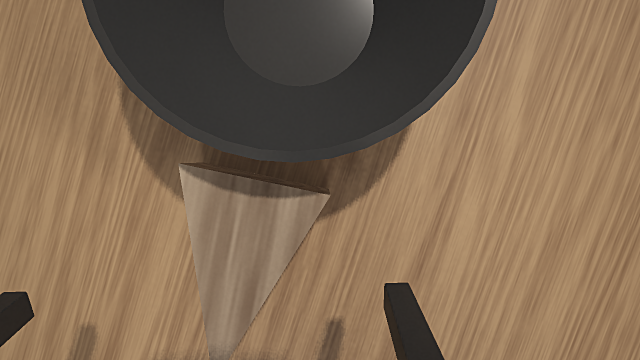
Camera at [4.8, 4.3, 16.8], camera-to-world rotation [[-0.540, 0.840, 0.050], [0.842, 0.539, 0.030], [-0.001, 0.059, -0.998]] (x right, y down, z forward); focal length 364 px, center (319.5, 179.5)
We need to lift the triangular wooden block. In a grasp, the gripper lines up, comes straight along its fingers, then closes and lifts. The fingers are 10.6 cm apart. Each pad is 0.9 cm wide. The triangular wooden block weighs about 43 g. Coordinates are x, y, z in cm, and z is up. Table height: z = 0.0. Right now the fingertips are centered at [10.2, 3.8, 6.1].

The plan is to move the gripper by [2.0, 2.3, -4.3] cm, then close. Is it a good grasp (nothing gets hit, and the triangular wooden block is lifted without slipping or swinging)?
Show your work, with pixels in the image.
Open fingertips: [134, 330] and [384, 324]
Their height above the table: 1.8 cm
Way in: clear.
The fingers overlap it by 1.4 cm from their tips.
Width at the pads: 1.4 cm
Once gripped, the pads press on it about 20° from head-on.
Weight: about 43 g
Center of mass: [248, 240]
The pads can hold that.
Answer: Yes.
